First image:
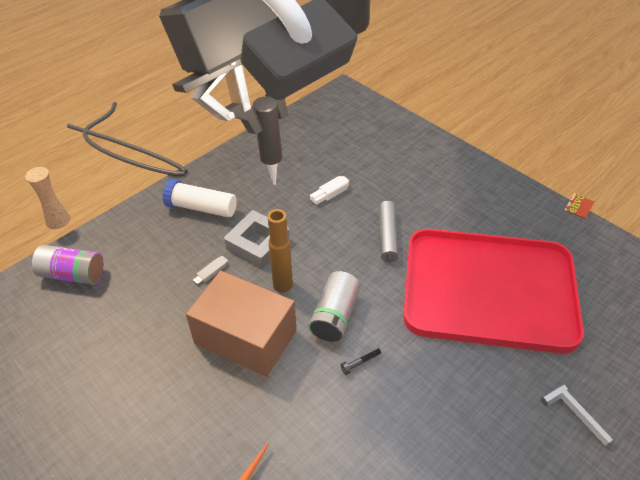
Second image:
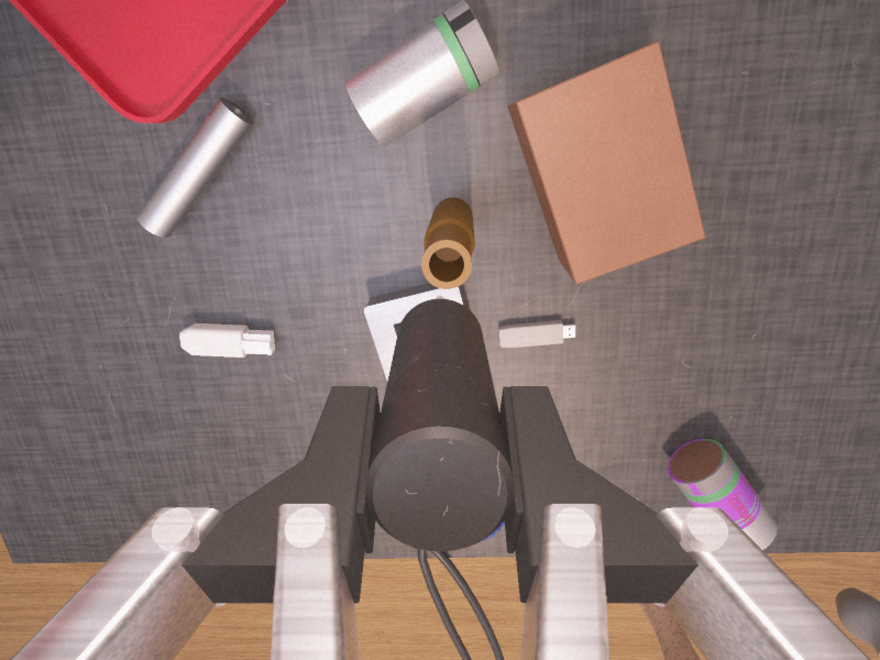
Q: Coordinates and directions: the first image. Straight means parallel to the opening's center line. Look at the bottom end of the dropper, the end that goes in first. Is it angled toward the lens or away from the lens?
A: away
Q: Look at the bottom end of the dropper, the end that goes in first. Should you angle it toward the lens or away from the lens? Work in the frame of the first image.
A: toward
